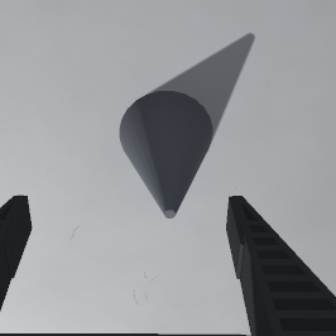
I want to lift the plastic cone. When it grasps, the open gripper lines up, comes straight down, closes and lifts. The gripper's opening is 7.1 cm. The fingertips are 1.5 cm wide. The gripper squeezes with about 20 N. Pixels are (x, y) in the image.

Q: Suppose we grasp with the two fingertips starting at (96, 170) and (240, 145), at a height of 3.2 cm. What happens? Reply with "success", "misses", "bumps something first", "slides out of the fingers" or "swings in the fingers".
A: success
